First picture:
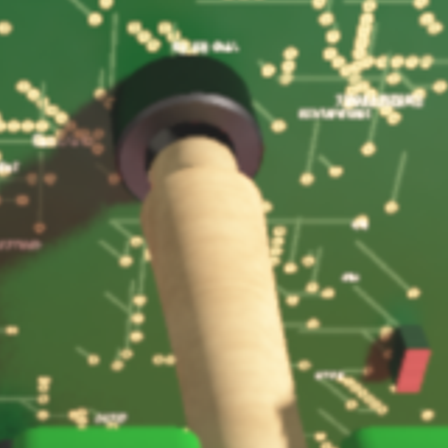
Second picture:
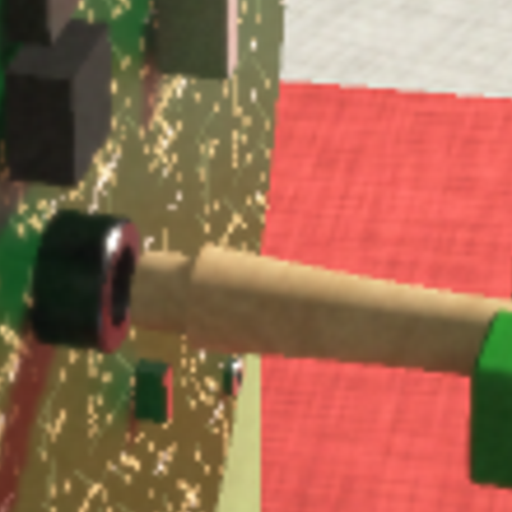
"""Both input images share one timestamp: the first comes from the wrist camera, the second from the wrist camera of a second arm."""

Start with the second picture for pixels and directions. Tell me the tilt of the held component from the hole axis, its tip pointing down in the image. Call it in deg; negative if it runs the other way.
0.0
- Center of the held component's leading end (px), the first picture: (192, 171)
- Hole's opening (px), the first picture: (189, 158)
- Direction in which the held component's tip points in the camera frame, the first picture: [0.00, -0.60, 0.80]
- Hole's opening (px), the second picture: (122, 286)
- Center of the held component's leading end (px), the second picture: (140, 288)
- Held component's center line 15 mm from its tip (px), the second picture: (306, 312)
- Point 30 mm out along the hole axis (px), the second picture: (458, 334)
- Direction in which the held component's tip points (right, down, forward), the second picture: [-0.95, -0.13, 0.29]
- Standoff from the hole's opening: 2 mm
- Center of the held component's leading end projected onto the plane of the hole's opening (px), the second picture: (122, 286)
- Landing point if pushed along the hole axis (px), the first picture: (189, 158)
